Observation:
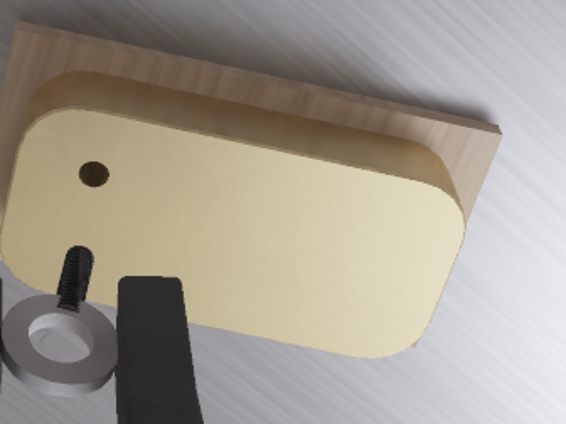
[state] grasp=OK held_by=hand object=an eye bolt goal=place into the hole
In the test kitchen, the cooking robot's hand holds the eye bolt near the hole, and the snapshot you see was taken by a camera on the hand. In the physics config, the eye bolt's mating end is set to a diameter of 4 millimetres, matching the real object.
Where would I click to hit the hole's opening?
(93, 174)
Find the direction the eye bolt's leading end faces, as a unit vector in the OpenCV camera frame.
[0.15, -0.45, 0.88]
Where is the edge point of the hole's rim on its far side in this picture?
(92, 187)
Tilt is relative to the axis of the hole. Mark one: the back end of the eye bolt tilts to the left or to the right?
left
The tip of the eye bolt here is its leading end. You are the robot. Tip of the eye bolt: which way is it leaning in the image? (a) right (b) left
a
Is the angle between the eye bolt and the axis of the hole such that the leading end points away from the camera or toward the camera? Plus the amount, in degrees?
3 deg toward
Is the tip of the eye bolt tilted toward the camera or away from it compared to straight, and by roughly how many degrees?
Toward the camera, 3°
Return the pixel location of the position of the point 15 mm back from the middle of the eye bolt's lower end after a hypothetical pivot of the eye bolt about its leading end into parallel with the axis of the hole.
(72, 328)
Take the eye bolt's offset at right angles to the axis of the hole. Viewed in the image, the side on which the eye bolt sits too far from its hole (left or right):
Left
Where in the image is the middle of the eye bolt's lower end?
(80, 256)
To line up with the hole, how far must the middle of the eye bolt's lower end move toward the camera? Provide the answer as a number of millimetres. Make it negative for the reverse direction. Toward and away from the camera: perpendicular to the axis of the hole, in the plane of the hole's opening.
1.9
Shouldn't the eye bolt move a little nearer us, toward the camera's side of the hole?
Yes
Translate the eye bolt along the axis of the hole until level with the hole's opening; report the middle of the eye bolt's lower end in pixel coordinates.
(88, 184)
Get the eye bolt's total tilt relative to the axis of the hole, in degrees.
6
